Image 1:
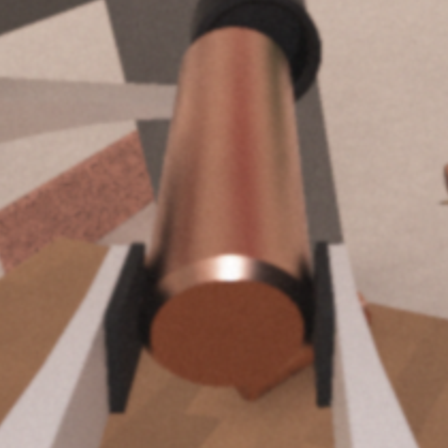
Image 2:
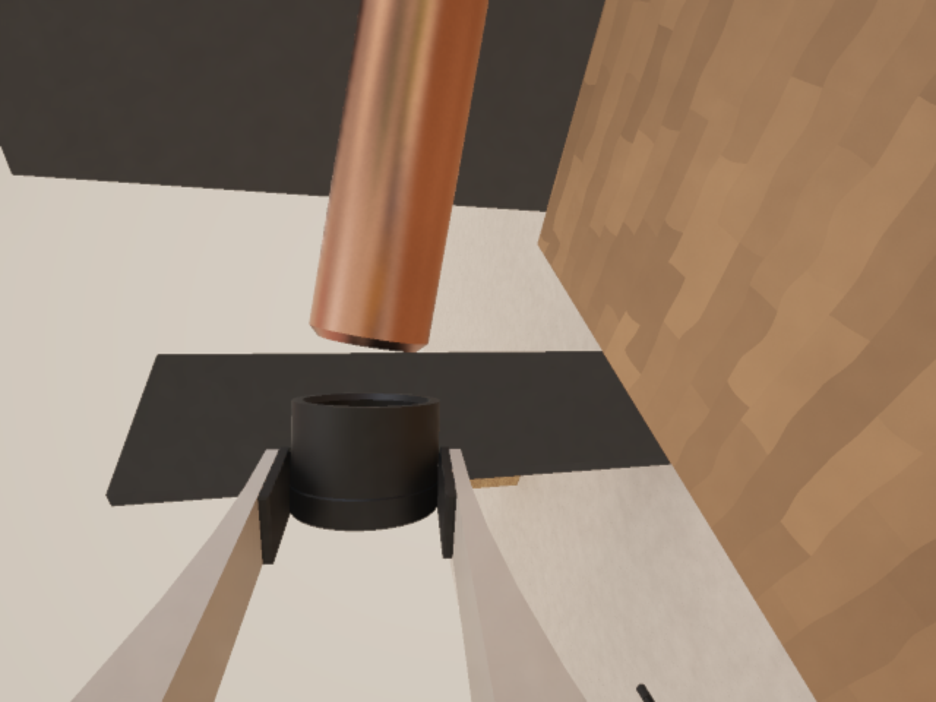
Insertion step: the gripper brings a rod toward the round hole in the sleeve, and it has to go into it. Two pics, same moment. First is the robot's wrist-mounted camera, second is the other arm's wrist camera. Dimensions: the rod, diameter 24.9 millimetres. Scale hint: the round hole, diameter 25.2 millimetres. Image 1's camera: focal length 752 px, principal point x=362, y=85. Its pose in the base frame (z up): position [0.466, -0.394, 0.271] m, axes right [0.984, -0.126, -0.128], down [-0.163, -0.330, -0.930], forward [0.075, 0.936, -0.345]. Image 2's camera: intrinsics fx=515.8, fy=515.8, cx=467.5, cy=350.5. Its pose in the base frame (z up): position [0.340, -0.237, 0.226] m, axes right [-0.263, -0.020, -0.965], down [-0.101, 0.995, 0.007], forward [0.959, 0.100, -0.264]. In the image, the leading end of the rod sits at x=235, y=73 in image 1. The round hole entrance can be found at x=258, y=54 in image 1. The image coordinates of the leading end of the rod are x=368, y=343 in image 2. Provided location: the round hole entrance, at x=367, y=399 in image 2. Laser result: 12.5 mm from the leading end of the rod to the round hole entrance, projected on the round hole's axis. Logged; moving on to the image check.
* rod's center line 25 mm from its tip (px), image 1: x=234, y=131
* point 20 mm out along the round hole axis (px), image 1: x=266, y=82
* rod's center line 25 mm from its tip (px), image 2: x=388, y=224
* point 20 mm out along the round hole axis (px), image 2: x=369, y=309
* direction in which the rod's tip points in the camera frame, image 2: [-0.18, 0.98, 0.07]
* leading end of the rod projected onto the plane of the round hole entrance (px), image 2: x=367, y=402
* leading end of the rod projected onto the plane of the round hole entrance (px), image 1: x=232, y=57
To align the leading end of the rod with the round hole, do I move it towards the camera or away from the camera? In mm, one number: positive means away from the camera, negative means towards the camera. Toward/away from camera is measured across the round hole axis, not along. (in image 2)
6.3
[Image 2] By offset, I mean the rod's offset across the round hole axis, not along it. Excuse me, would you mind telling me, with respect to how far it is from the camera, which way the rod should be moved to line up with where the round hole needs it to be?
Farther from the camera
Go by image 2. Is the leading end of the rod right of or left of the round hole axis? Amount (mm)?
0.1 mm left
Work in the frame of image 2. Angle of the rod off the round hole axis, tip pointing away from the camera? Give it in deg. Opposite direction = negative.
5
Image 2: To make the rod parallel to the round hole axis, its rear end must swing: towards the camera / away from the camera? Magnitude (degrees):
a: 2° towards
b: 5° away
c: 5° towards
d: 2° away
b
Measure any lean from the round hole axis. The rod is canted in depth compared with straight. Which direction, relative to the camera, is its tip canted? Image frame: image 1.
Toward the camera
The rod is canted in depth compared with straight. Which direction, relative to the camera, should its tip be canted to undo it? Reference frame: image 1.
Away from the camera
